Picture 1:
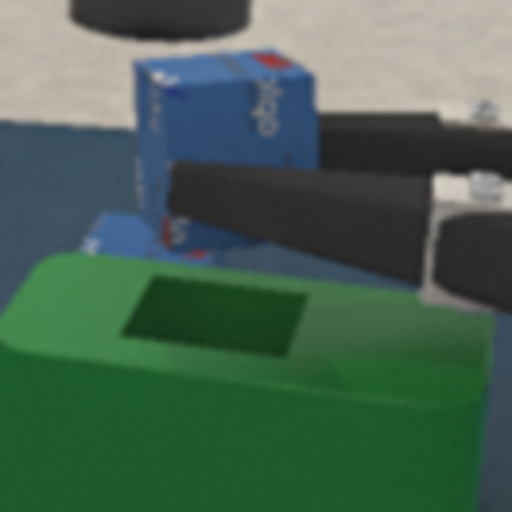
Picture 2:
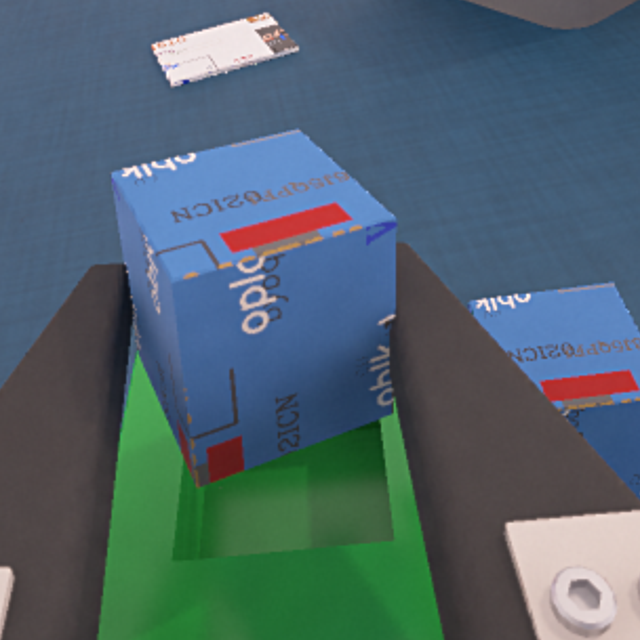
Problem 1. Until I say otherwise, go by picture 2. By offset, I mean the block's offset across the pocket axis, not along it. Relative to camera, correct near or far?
Far
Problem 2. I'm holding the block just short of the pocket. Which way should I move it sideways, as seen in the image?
Right.
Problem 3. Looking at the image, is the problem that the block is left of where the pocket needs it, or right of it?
It's left of it.
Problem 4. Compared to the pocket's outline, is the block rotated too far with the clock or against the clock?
against
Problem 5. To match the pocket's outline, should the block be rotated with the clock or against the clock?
with
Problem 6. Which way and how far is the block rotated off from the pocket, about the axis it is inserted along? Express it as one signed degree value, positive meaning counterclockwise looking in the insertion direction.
+24°
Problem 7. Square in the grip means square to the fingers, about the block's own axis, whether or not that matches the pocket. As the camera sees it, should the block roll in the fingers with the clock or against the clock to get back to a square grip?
with the clock
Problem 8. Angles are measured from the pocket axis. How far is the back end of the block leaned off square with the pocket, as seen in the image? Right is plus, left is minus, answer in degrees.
7°
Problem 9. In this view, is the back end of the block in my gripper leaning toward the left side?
No
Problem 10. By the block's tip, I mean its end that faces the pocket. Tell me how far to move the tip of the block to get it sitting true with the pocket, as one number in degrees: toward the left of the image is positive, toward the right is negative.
-7°
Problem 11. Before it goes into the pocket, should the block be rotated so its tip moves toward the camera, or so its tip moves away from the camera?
It should be rotated so its tip moves away from the camera.
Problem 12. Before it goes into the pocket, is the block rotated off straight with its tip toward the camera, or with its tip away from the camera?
It's rotated with its tip toward the camera.
